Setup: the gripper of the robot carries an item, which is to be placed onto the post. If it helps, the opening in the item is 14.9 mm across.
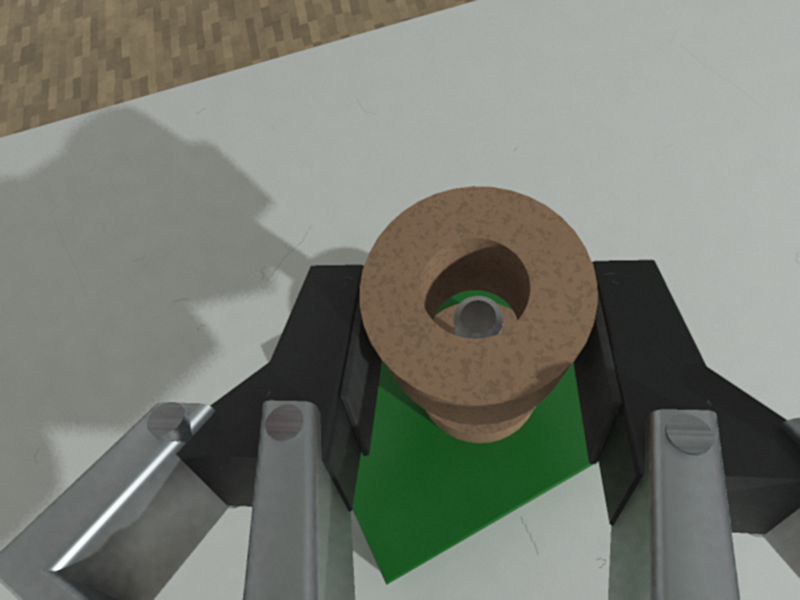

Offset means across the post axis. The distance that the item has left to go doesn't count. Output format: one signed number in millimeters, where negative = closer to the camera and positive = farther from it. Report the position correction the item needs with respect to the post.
2.6

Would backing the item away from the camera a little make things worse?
No

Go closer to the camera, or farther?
Farther.
